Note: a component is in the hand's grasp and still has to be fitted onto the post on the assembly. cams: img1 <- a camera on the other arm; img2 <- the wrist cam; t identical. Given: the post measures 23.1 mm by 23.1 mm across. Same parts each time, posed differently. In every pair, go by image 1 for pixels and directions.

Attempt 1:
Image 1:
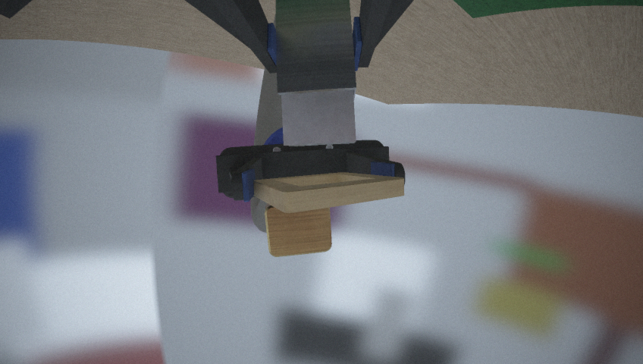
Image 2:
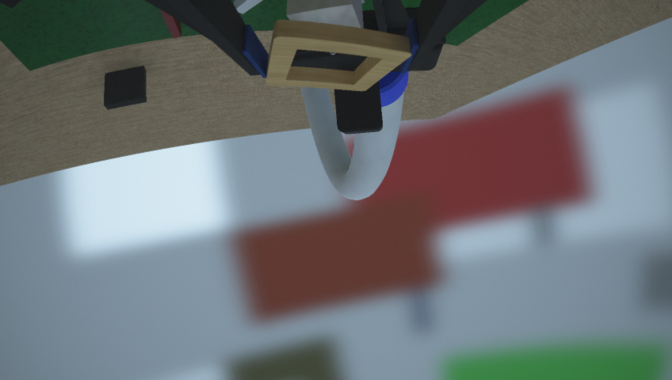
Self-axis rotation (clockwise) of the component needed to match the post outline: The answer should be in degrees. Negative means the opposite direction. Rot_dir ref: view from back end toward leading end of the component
-31

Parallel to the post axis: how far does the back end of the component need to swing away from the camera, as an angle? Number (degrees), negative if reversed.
0

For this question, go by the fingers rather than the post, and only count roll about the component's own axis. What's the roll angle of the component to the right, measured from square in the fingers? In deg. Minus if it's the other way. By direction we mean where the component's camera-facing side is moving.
19

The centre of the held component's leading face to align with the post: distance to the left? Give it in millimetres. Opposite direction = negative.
-1

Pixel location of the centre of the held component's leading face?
x=321, y=179

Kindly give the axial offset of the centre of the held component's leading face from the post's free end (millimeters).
13

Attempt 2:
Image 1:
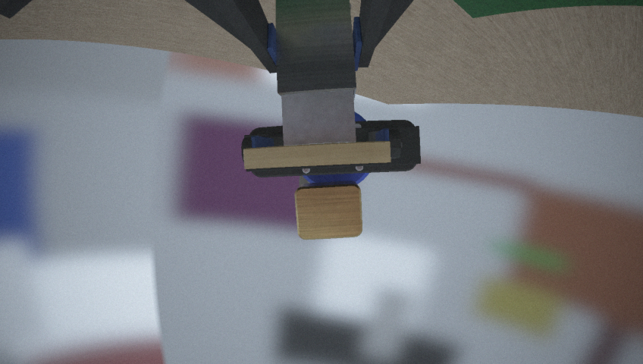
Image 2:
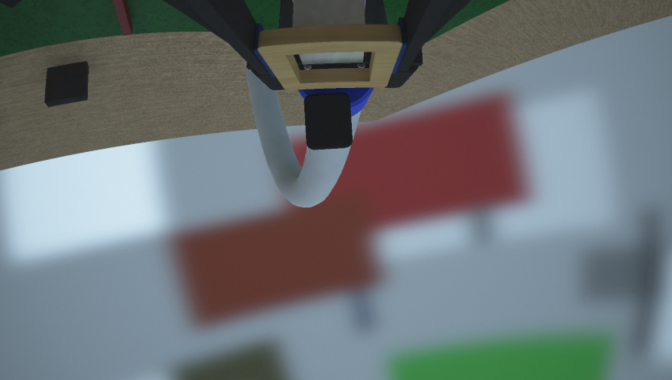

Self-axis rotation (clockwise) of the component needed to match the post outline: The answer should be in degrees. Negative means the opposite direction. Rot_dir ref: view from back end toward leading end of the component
0

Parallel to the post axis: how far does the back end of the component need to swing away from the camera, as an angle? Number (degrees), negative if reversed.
0

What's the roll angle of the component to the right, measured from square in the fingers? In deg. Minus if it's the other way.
0

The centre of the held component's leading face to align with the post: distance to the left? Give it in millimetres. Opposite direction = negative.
-1

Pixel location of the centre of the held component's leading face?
x=320, y=145

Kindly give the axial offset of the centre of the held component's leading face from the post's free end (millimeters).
0

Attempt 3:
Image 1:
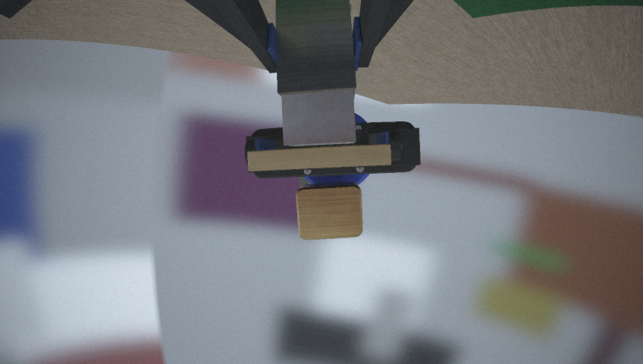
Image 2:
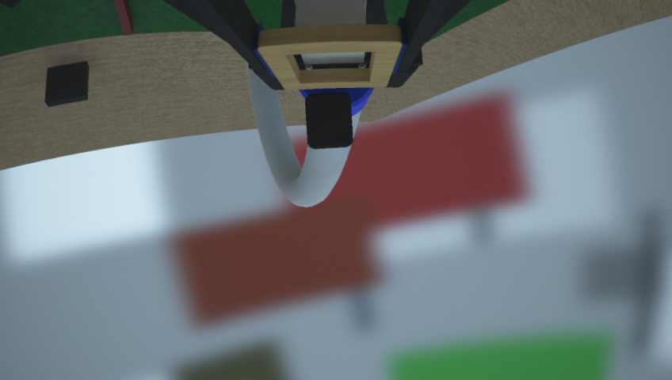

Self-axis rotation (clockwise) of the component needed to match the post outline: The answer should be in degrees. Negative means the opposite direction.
0

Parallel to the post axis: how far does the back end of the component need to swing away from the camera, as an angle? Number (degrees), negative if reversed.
0

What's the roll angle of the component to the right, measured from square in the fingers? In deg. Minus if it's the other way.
0

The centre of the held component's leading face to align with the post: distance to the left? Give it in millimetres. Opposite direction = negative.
0

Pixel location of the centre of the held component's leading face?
x=322, y=147

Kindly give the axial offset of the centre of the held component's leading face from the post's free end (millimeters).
1

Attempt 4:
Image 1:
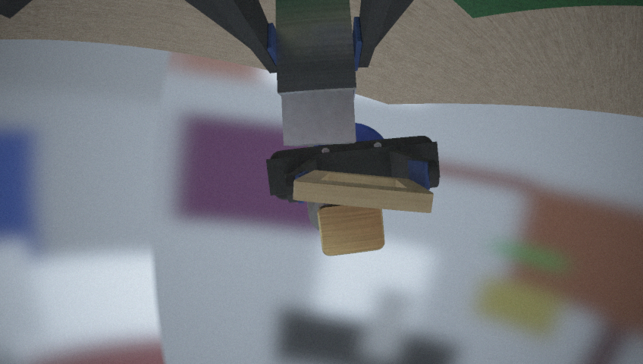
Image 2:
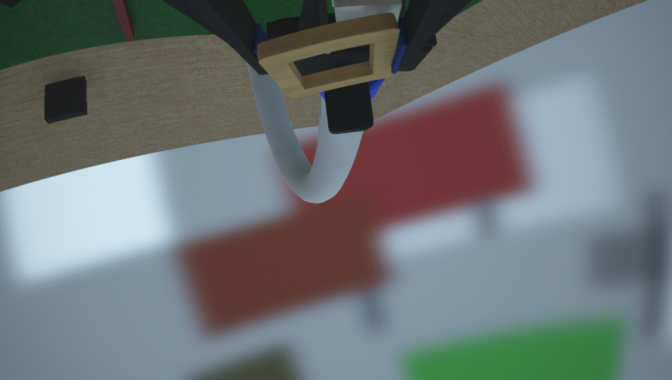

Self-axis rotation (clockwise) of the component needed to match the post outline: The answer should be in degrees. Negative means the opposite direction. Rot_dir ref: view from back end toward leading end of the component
2

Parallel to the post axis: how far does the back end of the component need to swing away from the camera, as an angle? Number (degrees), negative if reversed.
0

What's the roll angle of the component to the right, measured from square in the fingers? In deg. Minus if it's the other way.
-3

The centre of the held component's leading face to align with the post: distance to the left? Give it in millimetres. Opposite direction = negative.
14

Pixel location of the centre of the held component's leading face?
x=363, y=179

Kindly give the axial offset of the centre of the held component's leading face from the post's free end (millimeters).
13
